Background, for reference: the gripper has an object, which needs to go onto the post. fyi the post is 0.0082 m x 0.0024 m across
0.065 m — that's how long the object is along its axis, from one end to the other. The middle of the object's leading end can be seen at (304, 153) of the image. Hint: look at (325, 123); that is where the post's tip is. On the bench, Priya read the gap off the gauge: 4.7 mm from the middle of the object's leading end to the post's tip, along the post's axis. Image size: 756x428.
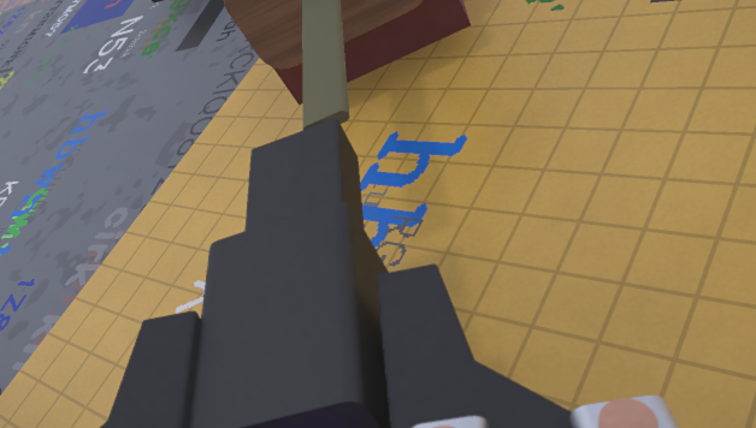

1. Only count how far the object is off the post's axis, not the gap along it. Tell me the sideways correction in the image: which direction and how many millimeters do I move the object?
Right, 3.5 mm

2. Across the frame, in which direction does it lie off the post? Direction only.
left

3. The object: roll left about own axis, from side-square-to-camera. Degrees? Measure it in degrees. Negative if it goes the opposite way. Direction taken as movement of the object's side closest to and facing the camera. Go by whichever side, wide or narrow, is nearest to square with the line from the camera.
24

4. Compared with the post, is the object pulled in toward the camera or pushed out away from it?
Pushed out

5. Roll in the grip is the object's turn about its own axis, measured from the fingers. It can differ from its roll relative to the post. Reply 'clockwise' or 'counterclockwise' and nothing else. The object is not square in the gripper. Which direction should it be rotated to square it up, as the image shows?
clockwise

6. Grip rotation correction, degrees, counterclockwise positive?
-8°

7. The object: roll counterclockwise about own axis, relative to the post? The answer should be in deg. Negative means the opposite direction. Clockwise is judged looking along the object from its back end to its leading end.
-5
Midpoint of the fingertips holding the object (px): (304, 336)
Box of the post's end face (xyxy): [302, 110, 349, 136]
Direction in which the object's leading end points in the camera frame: [0.00, -0.68, 0.74]
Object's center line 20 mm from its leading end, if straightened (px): (305, 245)
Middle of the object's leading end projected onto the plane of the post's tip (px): (304, 135)
